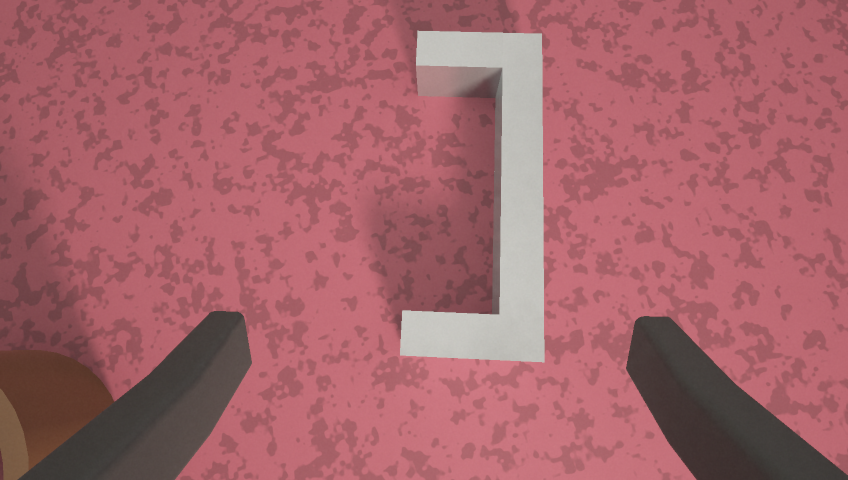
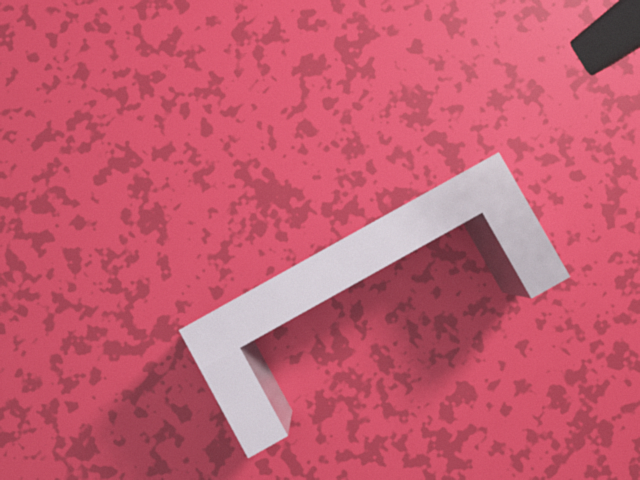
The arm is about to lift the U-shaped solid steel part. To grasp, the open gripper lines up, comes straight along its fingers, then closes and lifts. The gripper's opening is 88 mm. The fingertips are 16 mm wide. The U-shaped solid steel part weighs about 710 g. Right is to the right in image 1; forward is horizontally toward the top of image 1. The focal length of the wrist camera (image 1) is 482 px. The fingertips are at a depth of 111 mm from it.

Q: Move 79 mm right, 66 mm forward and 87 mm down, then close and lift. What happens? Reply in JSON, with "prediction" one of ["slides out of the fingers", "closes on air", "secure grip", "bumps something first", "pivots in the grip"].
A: {"prediction": "bumps something first"}

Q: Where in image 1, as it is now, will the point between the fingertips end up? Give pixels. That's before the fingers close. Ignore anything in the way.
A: (620, 188)
